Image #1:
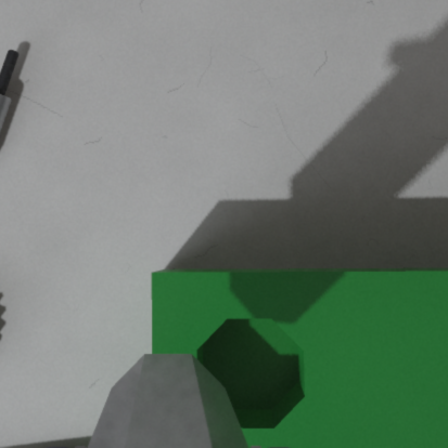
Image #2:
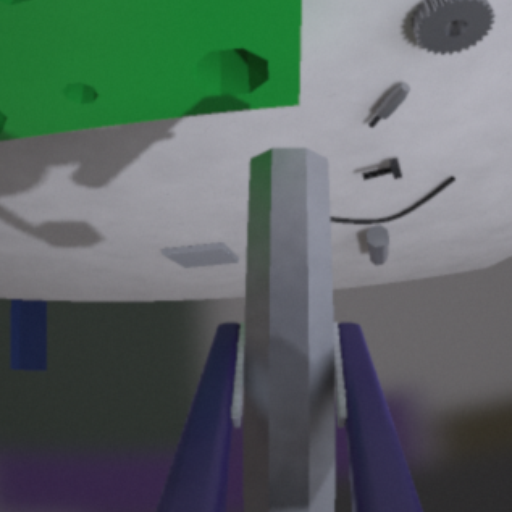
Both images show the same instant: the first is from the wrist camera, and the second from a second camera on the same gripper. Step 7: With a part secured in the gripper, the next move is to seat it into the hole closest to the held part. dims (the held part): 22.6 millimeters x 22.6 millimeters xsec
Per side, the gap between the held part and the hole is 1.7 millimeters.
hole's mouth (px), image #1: (250, 372)
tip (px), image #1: (168, 411)
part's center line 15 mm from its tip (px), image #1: (168, 429)
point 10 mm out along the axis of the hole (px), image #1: (250, 379)
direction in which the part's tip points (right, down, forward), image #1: [0.00, 0.14, 0.99]
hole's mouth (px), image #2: (231, 73)
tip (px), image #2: (289, 165)
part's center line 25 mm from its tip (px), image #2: (289, 247)
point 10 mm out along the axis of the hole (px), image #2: (232, 97)
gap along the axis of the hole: 38 mm
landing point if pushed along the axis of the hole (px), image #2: (277, 65)
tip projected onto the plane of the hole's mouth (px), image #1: (184, 380)
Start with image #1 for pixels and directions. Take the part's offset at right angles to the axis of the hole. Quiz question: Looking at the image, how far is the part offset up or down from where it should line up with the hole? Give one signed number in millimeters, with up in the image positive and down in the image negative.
-2 mm
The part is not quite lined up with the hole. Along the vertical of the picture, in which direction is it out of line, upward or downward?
Downward
